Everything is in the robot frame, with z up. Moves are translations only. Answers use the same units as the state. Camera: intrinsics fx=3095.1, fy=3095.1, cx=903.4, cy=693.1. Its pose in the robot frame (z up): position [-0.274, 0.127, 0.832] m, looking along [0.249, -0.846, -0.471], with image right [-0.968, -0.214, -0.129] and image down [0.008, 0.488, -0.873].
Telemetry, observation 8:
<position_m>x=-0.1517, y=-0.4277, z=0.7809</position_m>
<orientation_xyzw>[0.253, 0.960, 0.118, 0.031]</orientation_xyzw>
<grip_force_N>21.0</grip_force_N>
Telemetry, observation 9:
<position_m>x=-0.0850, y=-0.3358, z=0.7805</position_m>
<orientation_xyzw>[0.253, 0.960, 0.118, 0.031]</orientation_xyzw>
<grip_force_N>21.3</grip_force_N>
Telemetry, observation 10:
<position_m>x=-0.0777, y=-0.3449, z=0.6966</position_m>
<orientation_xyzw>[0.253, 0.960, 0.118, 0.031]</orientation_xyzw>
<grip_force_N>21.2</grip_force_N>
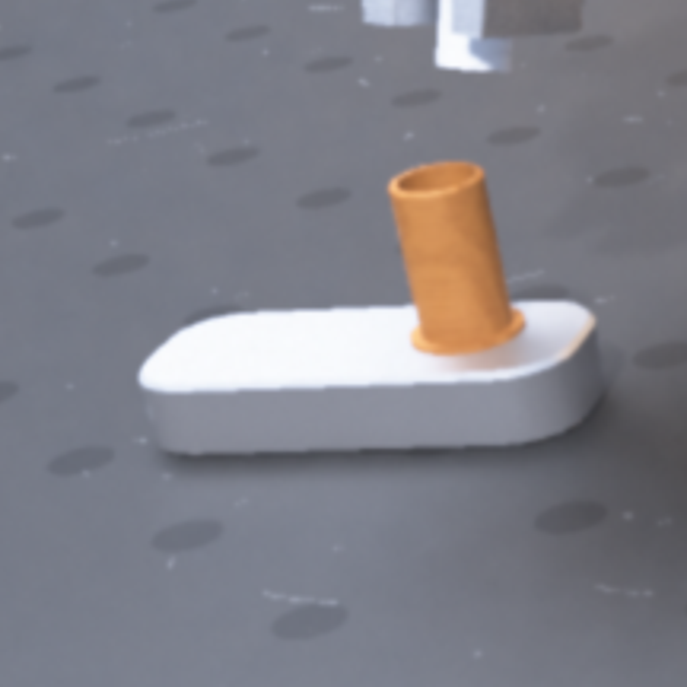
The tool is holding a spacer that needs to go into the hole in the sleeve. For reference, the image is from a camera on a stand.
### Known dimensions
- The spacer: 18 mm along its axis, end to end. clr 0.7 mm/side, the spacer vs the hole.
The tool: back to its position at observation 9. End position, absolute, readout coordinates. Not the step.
x=-0.0850, y=-0.3358, z=0.7805

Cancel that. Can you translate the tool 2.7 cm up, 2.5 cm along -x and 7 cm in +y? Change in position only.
x=-0.0250, y=0.0700, z=0.0270

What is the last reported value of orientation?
[0.253, 0.960, 0.118, 0.031]
